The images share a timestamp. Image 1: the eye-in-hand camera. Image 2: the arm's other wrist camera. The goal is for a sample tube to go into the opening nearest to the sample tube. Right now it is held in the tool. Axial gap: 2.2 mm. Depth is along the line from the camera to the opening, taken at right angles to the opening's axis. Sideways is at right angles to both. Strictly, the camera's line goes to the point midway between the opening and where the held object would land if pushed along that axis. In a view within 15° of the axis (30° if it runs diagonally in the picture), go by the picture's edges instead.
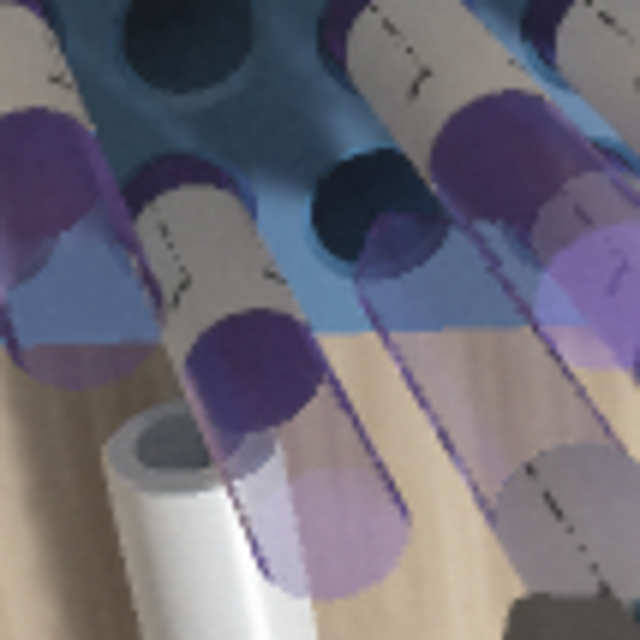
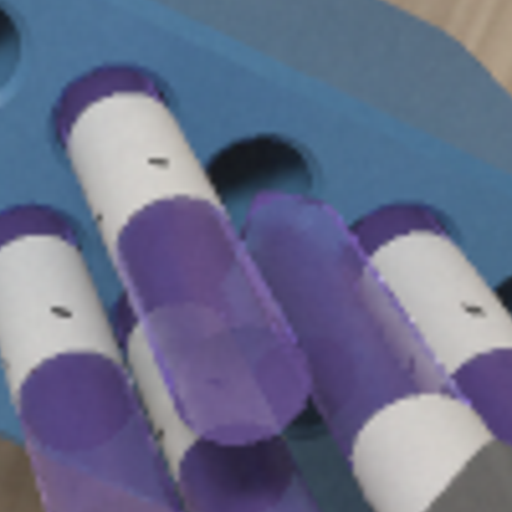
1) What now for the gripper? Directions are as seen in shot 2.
It's lined up and straight, so slide it straight in.
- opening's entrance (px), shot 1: [379, 212]
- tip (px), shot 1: [387, 225]
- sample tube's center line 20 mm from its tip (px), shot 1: [467, 348]
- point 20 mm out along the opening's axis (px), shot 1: [458, 332]
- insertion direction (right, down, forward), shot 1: [-0.01, -0.41, 0.91]
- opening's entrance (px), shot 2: [258, 193]
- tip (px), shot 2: [265, 202]
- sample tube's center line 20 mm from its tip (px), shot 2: [331, 310]
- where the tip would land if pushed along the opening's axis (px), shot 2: [258, 192]
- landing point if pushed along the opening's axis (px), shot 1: [379, 213]
